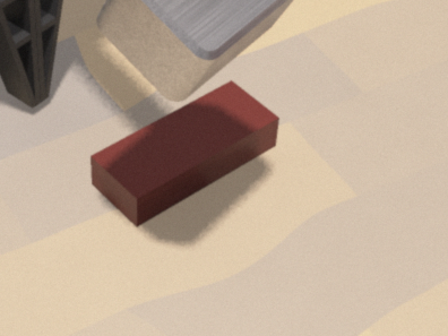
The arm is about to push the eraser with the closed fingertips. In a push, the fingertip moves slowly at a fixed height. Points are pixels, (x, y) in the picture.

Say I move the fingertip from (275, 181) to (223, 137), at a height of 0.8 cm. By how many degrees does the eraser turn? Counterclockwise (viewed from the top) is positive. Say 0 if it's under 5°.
22
